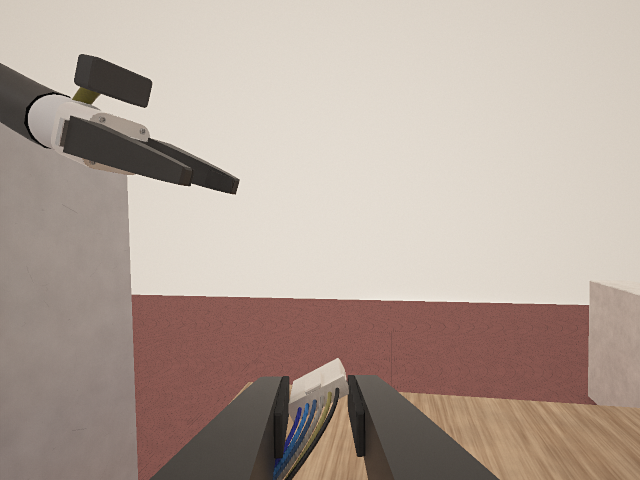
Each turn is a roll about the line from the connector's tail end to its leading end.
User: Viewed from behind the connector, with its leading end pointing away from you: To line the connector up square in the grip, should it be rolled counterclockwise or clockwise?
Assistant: clockwise
